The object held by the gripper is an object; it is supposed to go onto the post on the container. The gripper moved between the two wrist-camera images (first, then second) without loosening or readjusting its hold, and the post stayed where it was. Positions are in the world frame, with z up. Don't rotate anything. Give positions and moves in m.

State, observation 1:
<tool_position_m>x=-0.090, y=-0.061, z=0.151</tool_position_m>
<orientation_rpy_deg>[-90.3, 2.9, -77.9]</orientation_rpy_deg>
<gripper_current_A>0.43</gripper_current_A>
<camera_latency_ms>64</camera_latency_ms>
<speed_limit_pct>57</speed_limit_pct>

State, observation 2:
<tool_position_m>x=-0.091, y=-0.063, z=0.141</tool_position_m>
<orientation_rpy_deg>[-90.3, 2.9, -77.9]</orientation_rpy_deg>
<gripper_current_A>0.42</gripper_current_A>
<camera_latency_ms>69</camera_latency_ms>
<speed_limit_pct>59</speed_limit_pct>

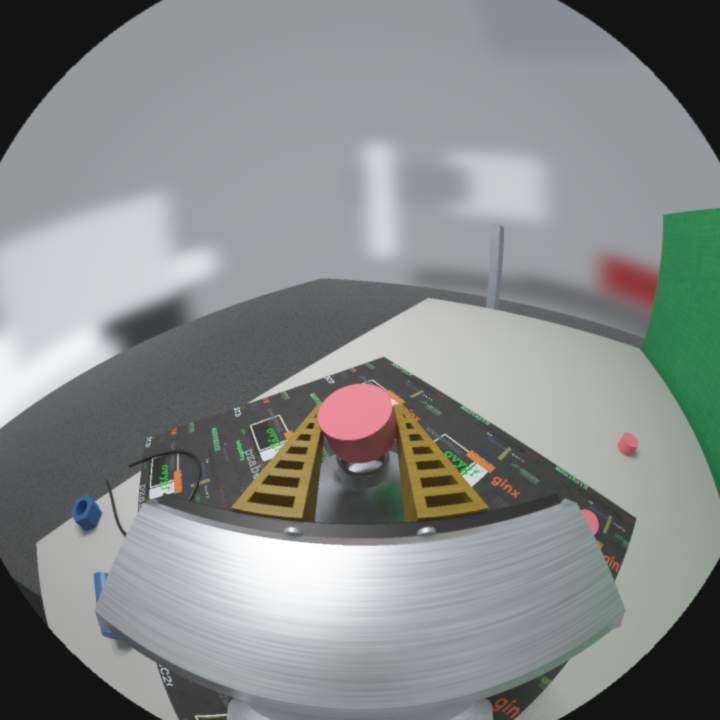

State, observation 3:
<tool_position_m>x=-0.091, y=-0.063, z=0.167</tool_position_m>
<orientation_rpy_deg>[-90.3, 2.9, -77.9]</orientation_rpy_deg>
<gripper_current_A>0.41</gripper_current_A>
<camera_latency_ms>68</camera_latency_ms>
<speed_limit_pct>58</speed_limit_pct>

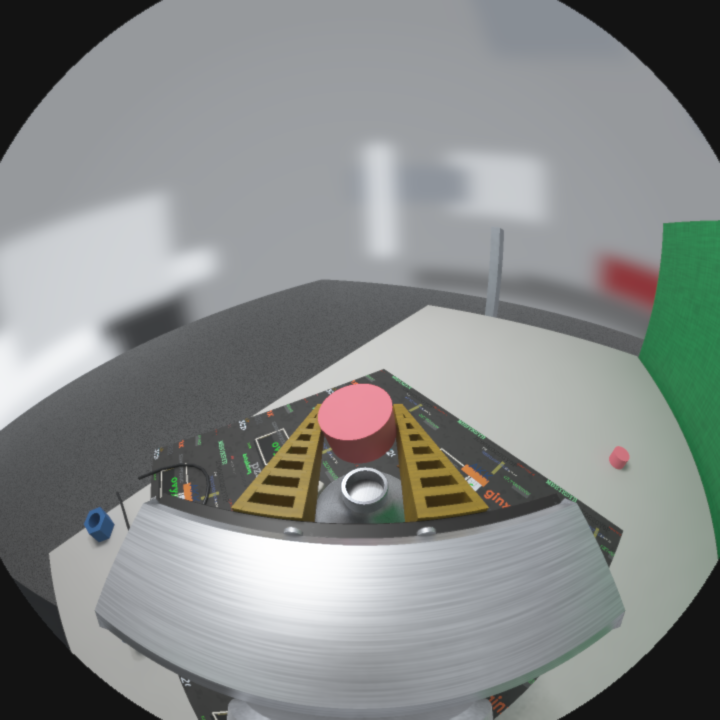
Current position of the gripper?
x=-0.091, y=-0.063, z=0.167
